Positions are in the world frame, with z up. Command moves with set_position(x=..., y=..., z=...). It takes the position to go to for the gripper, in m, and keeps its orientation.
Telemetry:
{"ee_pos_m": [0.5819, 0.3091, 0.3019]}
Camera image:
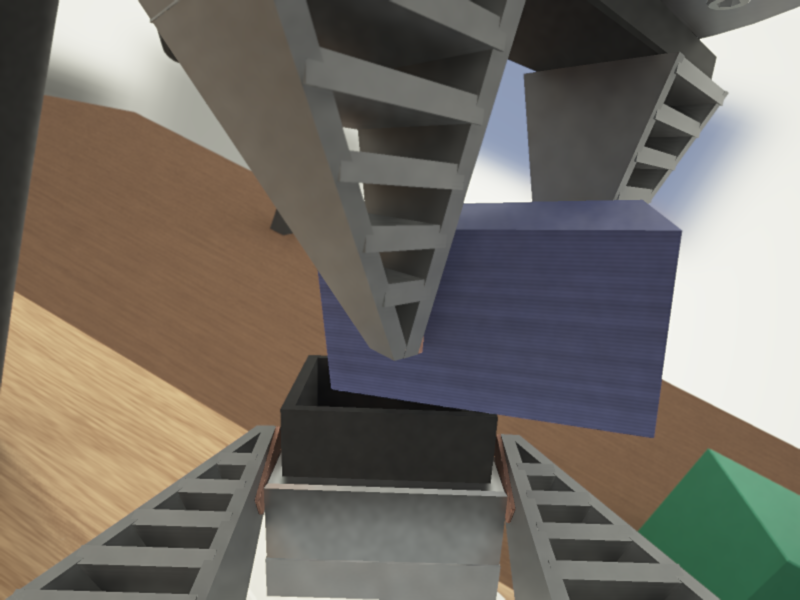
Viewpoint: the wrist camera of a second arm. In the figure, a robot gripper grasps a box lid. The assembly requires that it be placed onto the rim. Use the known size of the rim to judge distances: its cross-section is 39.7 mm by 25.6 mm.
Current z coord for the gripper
0.3019
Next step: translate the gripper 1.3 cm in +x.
set_position(x=0.5949, y=0.3091, z=0.3019)
